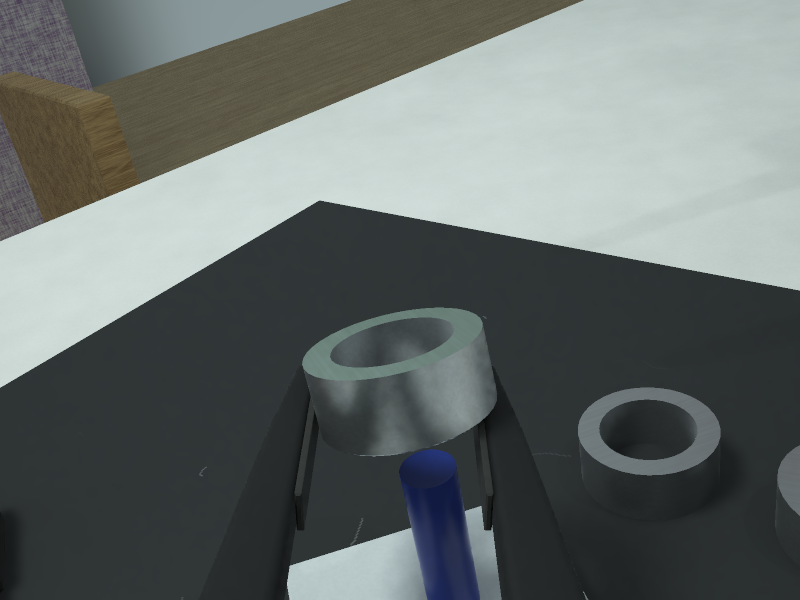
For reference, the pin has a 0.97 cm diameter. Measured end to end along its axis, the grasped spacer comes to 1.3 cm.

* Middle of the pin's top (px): (427, 468)
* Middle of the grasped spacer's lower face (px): (408, 412)
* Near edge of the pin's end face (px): (431, 487)
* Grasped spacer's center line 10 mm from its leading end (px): (395, 356)
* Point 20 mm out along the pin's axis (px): (407, 370)
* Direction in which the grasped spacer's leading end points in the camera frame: [0.22, 0.94, 0.27]
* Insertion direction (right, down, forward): [0.17, 0.86, 0.48]
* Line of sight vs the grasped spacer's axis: 66.4 deg
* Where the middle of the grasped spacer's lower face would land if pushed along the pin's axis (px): (417, 453)
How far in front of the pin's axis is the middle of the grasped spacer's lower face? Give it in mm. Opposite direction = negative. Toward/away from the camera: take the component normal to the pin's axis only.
-4.3
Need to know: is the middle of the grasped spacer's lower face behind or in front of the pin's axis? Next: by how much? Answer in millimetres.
Behind, 4.3 mm
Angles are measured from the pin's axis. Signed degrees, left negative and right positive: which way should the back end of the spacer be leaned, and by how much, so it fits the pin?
+1.7°
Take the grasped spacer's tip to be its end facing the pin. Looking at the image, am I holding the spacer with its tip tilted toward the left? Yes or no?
No
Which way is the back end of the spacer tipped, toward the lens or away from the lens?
Away from the lens
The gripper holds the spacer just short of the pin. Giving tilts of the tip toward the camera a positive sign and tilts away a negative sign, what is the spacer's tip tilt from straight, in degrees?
+12.7°
